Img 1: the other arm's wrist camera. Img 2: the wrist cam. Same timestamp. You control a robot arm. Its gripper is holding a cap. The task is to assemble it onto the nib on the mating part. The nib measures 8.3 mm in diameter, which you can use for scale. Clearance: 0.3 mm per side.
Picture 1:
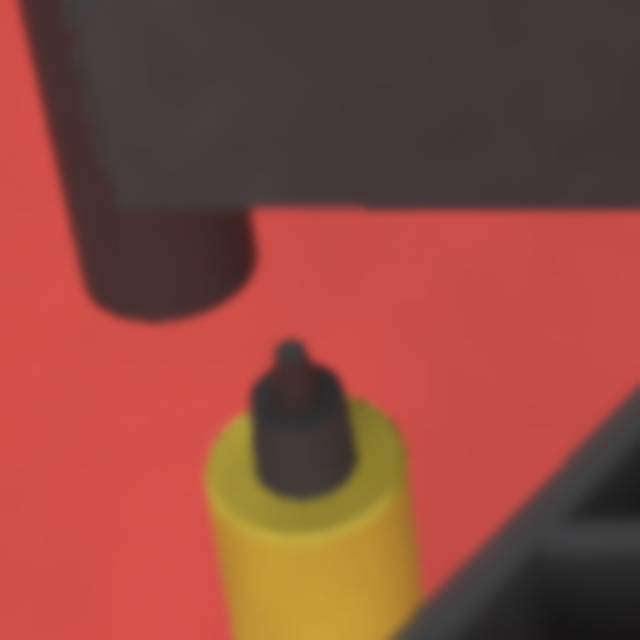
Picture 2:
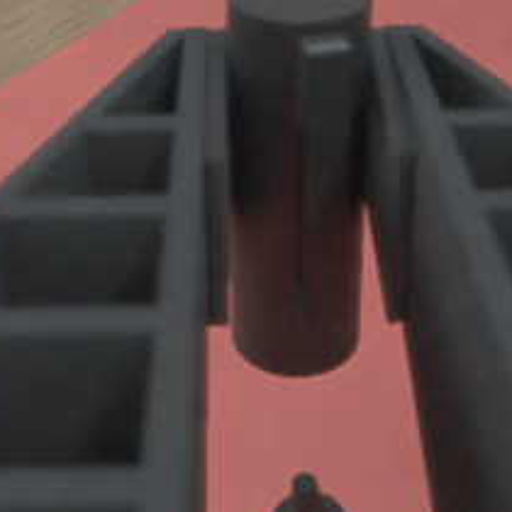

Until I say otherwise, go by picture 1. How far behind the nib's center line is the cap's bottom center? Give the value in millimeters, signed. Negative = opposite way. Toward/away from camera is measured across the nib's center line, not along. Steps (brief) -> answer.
Picture 1: bottom at (171, 267), nib at (290, 349)
Picture 2: bottom at (295, 333), nib at (304, 482)
Let g be the gap along the axis, d the offset away from picture 1's camera, and s the offset to the right in picture 1
s ≈ -7.6 mm
In picture 1 it looks 7.2 mm out along the axis: 0.69 g + 0.72 d + 0.02 s = 7.2
In picture 2 it looks 0.7 mm across the axis (right is positive): 0.98 d - 0.22 s = 0.7
Solving: g = 11.7 mm, d = -1.0 mm
=> -1.0
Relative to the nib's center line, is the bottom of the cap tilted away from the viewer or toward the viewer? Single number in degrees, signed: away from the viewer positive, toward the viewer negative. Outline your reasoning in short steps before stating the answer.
If it were straight, the cap would be seen about 46° from end-on
It's seen about 51° from end-on
Its back end leans 51 - 46 = 5° away from the viewer, so its bottom points toward the viewer
=> -5
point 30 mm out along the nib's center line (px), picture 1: (247, 52)
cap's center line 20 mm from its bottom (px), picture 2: (297, 163)
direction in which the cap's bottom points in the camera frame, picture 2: [0.01, 0.92, 0.40]
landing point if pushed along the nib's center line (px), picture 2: (304, 422)
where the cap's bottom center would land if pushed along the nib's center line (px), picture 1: (191, 376)
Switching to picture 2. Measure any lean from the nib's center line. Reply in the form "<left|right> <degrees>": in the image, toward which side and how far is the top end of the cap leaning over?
right 5
